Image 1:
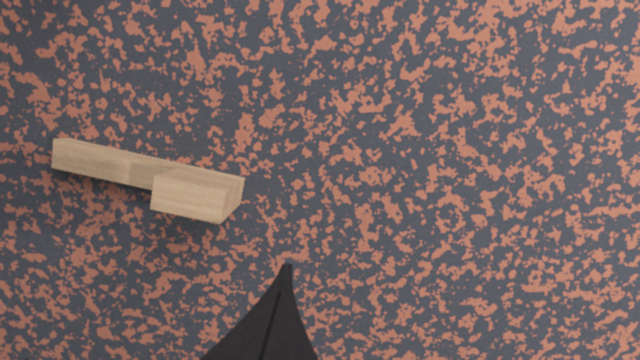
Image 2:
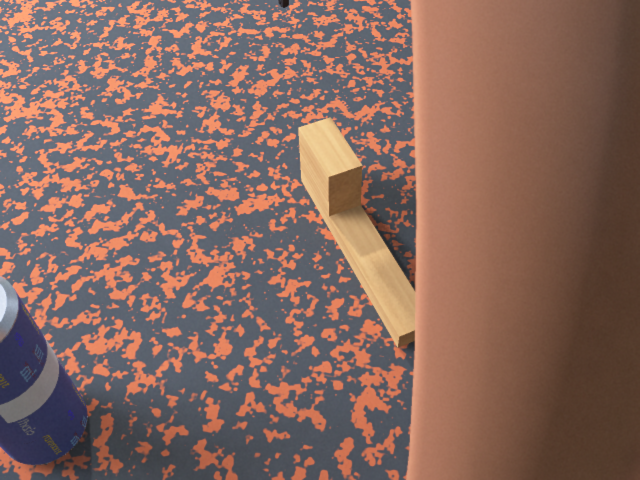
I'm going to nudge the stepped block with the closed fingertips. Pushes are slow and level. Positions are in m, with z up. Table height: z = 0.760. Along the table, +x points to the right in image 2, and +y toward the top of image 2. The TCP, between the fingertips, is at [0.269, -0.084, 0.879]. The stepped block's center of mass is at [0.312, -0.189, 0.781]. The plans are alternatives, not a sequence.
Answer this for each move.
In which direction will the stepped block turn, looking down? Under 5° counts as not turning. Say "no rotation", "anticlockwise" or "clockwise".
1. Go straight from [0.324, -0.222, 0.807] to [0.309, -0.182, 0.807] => no rotation
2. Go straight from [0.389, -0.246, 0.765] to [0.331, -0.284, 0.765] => clockwise
